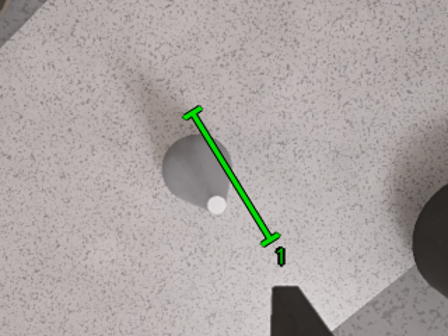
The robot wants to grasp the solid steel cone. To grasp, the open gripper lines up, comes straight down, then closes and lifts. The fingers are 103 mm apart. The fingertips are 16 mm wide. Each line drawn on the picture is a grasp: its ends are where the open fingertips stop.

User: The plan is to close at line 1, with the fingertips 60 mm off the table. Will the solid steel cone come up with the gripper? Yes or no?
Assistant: No
